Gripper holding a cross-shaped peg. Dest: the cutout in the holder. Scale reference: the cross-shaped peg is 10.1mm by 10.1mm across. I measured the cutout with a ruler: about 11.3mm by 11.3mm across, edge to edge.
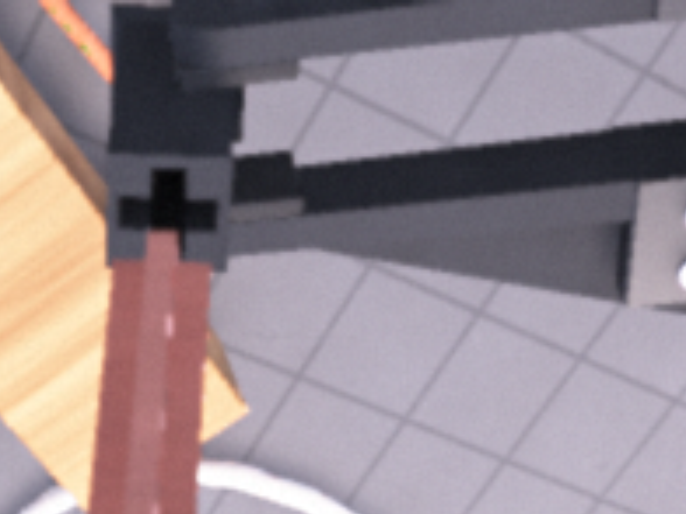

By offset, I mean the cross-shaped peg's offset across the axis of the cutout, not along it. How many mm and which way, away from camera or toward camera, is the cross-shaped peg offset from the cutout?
6.3 mm toward the camera.
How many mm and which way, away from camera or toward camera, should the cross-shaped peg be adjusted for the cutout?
6.3 mm away from the camera.
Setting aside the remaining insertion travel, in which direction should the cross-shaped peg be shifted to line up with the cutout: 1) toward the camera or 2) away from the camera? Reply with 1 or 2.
2
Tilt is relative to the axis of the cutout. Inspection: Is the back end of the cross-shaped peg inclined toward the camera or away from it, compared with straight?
The back end is inclined 8° away from the camera.
